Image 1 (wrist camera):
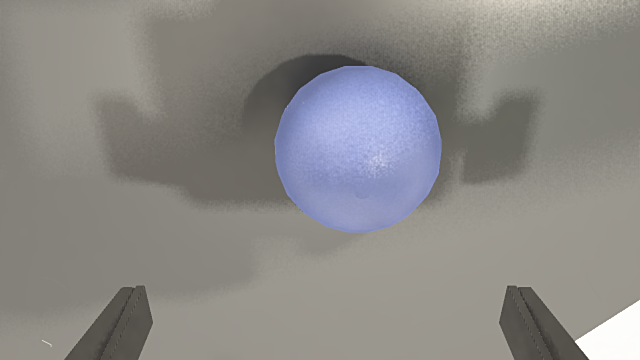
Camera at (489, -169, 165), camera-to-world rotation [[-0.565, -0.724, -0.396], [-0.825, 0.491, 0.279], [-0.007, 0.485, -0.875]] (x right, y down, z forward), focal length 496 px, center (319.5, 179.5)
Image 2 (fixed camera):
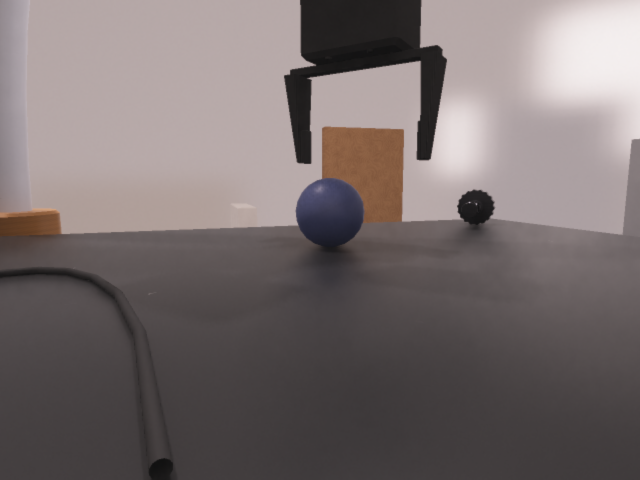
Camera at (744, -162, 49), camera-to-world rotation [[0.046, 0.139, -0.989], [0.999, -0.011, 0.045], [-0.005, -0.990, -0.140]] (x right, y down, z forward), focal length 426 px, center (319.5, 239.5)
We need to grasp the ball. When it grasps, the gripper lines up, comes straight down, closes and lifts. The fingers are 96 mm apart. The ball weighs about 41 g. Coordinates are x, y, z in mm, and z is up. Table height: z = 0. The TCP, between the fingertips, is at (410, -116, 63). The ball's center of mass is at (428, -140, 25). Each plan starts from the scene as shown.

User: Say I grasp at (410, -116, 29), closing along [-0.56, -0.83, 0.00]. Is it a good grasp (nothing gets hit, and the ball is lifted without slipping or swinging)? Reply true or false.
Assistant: false

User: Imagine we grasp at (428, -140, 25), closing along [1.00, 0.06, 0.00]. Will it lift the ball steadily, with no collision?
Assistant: Yes.

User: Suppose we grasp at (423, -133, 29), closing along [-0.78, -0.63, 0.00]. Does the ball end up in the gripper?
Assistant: Yes.

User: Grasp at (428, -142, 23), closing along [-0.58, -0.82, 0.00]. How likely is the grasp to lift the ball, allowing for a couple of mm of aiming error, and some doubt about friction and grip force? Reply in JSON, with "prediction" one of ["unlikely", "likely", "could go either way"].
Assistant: {"prediction": "likely"}

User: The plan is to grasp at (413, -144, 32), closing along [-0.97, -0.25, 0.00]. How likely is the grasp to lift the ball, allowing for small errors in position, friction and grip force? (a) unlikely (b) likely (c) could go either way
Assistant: c

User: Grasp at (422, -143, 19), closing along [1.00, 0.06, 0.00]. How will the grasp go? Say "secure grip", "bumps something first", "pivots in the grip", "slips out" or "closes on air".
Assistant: secure grip
